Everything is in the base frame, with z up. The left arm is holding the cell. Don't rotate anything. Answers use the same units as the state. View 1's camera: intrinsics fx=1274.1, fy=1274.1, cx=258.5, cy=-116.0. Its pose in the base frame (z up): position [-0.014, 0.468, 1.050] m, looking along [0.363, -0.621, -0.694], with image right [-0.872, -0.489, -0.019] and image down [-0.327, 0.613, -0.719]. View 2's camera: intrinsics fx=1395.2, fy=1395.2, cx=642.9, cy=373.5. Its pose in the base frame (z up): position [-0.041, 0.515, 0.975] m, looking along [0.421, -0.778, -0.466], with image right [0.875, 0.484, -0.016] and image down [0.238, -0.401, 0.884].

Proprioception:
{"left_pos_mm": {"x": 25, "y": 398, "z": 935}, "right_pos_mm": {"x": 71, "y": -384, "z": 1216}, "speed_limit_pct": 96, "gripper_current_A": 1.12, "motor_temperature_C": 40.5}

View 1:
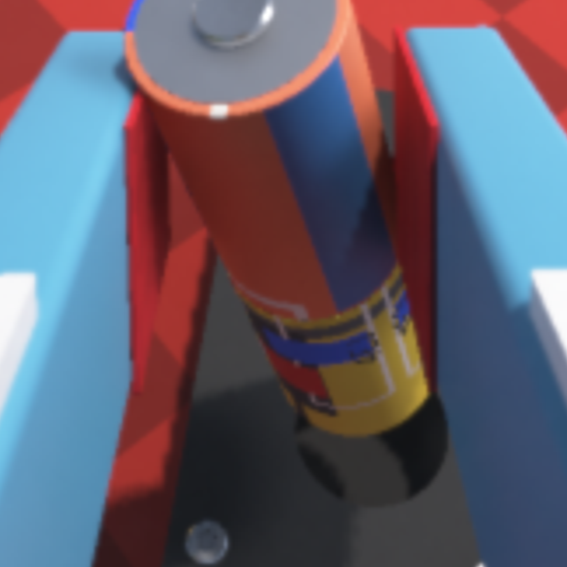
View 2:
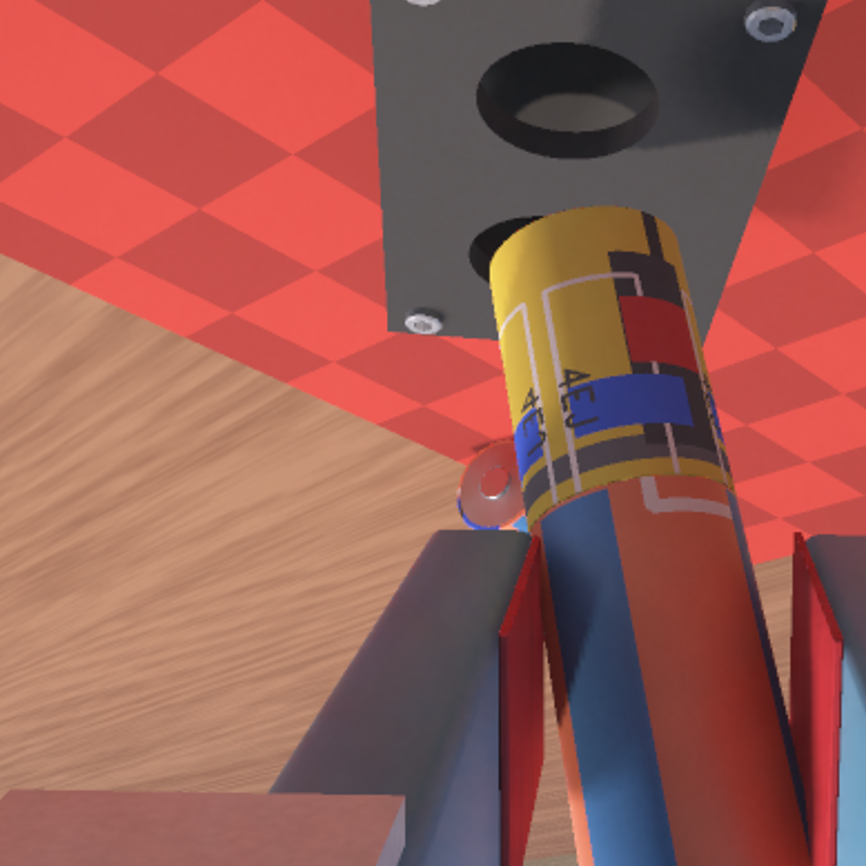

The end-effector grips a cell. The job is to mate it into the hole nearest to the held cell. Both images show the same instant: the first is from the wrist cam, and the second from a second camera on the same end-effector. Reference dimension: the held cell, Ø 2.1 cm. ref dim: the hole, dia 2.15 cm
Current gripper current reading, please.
1.12 A
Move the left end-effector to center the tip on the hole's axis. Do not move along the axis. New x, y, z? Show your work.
Now at {"x": 25, "y": 398, "z": 935}
Move by {"x": -2, "y": -1, "z": 0}
x: 25 - 2 = 23
y: 398 - 1 = 397
z: 935 + 0 = 935
So: {"x": 23, "y": 397, "z": 935}
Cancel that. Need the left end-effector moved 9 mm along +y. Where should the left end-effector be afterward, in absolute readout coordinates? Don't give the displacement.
{"x": 25, "y": 407, "z": 935}
